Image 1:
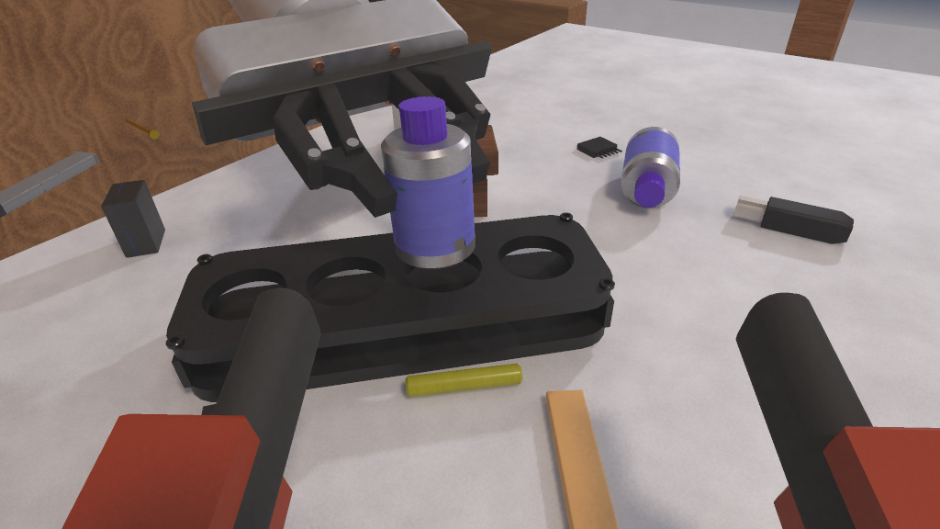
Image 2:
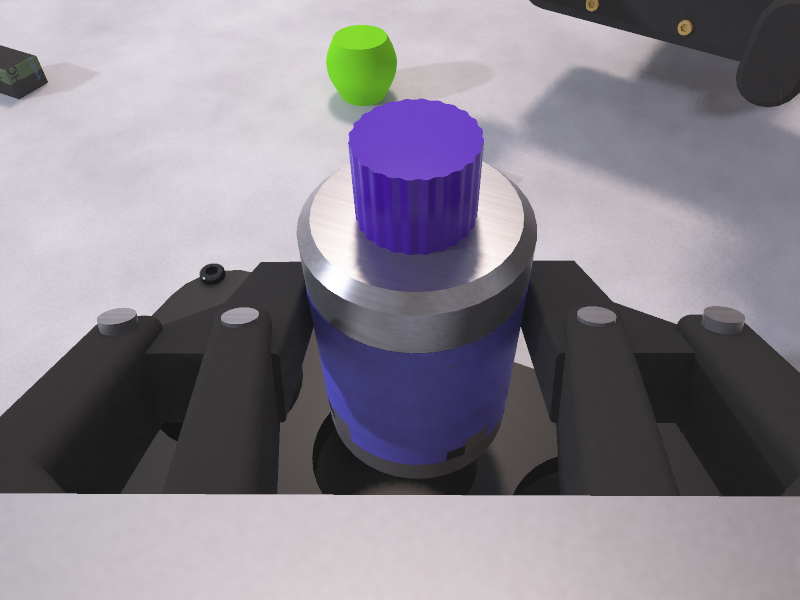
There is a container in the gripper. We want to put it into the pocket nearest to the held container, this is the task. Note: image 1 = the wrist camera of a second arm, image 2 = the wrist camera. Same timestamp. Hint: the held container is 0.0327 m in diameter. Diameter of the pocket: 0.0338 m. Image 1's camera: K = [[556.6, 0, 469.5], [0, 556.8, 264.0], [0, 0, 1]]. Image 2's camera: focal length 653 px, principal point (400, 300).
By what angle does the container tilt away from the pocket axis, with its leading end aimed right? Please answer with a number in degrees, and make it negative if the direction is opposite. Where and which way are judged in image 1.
+1
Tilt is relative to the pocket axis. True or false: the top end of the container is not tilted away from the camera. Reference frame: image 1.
False
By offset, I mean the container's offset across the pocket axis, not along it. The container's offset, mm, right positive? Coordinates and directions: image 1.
-2.4 mm
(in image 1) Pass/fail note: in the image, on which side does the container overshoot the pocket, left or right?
Left
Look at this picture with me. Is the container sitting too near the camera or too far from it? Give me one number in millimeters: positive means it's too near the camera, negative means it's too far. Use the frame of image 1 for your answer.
+4.7 mm
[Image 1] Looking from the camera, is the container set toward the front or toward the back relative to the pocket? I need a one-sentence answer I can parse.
It is set toward the front.
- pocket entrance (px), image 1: (443, 267)
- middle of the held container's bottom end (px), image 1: (435, 249)
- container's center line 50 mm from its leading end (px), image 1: (424, 133)
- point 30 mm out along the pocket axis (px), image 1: (438, 208)
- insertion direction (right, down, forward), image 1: [0.03, 0.80, 0.59]
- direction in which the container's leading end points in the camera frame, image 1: [0.05, 0.83, 0.56]
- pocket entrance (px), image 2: (395, 451)
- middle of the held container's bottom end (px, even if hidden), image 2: (417, 403)
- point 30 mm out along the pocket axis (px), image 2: (391, 360)
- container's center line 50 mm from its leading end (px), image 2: (416, 205)
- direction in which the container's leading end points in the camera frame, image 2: [0.02, 0.65, 0.76]
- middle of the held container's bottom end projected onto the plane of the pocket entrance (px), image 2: (417, 438)
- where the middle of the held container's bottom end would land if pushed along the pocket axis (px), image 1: (437, 274)
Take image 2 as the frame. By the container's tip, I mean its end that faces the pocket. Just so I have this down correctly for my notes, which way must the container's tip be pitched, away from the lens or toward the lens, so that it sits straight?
Toward
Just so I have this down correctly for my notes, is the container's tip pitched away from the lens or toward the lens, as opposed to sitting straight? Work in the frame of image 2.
Away
